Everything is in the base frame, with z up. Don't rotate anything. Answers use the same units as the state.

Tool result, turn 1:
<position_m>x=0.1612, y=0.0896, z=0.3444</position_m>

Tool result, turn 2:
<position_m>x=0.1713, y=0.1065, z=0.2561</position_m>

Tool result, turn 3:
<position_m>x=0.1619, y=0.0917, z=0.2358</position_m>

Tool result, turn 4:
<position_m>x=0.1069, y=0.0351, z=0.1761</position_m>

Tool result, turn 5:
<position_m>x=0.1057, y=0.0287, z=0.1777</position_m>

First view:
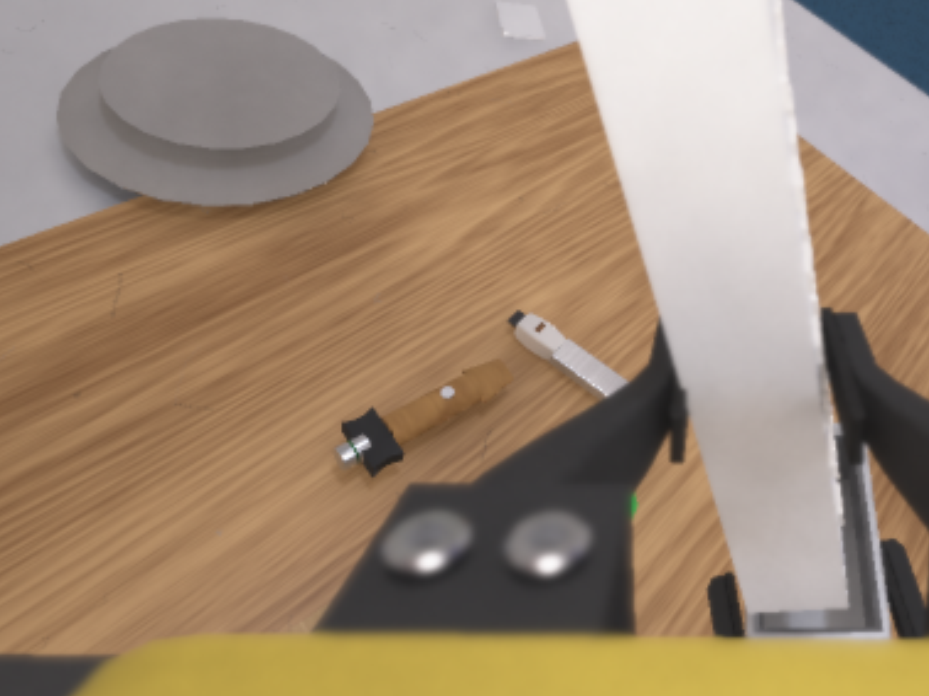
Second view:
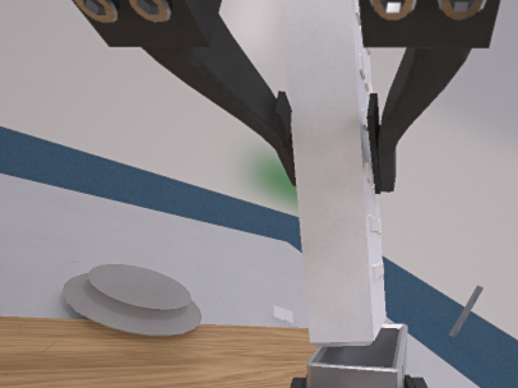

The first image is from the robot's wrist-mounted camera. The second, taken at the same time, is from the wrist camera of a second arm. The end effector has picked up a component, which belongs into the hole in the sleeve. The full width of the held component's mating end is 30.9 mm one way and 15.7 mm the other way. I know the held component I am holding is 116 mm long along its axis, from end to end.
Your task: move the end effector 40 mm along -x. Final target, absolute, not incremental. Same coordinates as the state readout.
x=0.0657, y=0.0287, z=0.1777
